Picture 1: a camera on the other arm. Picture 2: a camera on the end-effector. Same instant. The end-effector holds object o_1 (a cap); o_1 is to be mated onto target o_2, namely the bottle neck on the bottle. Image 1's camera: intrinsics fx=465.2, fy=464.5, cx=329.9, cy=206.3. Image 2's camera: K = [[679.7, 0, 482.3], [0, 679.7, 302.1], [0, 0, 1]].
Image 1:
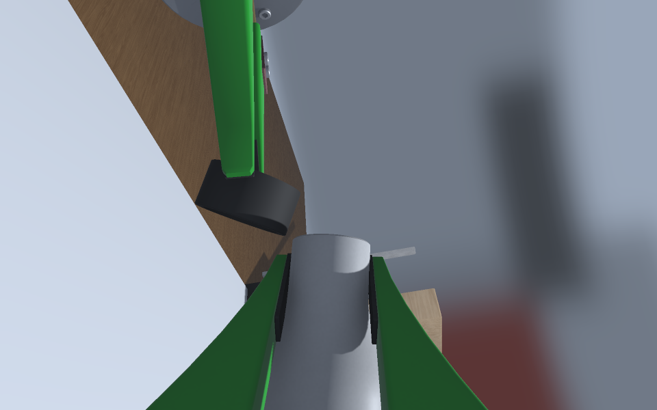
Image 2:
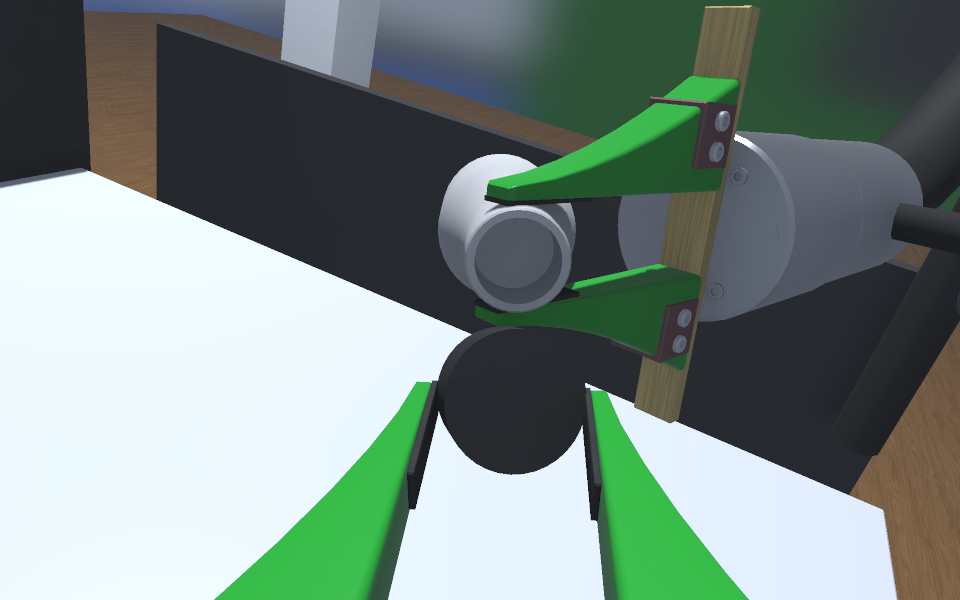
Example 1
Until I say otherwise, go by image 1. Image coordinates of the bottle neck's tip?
(331, 242)
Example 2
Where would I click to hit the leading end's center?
(240, 220)
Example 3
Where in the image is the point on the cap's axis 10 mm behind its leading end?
(252, 188)
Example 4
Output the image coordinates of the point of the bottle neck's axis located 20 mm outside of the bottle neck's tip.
(335, 176)
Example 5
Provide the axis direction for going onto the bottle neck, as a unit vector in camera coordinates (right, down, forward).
[-0.07, 0.96, -0.28]
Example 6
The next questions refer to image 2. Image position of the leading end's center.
(502, 392)
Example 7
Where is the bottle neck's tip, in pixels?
(518, 261)
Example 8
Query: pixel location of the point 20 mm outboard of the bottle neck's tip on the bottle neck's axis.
(527, 284)
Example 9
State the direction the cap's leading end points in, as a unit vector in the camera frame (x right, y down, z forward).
[-0.18, -0.01, 0.98]
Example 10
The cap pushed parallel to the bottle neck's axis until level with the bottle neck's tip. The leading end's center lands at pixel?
(501, 383)
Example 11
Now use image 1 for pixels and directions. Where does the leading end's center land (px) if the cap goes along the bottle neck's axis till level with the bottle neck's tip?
(238, 237)
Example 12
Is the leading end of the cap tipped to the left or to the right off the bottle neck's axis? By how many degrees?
Left, 14°
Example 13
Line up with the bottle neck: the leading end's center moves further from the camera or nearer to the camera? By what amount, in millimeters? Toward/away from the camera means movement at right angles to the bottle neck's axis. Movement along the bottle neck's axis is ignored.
Nearer, 4.3 mm
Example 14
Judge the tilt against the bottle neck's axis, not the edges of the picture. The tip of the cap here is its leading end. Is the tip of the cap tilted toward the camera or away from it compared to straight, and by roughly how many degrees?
Away from the camera, 9°
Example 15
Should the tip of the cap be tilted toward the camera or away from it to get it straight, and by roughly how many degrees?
Toward the camera, 9°
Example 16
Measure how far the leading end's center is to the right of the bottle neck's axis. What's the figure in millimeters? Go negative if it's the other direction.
-26.7
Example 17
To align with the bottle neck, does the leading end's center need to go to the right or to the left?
Right
